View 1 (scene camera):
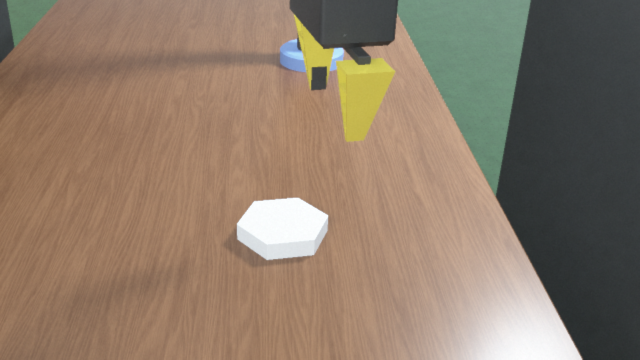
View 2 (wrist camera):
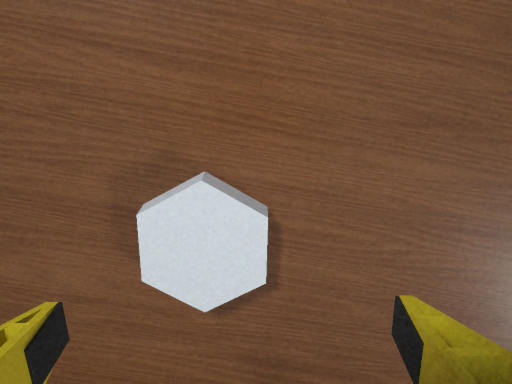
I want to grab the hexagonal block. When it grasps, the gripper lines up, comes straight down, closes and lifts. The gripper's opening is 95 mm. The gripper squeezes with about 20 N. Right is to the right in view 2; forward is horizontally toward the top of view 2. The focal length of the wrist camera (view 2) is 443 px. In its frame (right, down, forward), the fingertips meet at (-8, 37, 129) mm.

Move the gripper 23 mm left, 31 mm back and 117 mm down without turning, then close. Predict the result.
It's held firmly, and lifts cleanly.

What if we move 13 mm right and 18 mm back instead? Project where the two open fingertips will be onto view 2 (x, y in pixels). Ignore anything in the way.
(117, 369) and (429, 364)

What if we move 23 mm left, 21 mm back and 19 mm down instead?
(30, 337) and (302, 332)

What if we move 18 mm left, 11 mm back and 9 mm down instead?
(27, 331) and (324, 326)
